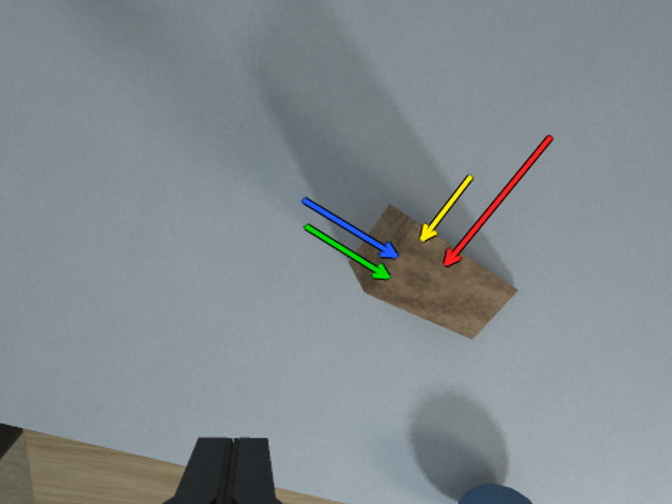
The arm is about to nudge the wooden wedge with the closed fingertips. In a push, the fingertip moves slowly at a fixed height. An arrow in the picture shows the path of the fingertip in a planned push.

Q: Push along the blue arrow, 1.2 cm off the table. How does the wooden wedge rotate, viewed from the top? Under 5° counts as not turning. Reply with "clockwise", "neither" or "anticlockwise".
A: neither
